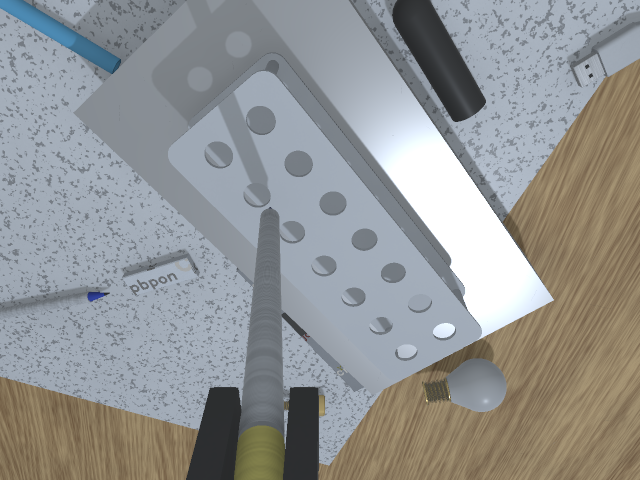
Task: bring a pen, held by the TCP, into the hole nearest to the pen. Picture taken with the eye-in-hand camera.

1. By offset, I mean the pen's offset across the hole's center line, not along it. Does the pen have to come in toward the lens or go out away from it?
in
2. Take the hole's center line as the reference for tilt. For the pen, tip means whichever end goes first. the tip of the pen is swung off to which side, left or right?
left
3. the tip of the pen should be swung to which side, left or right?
right
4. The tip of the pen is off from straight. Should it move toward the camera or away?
toward
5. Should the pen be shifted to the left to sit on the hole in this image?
Yes
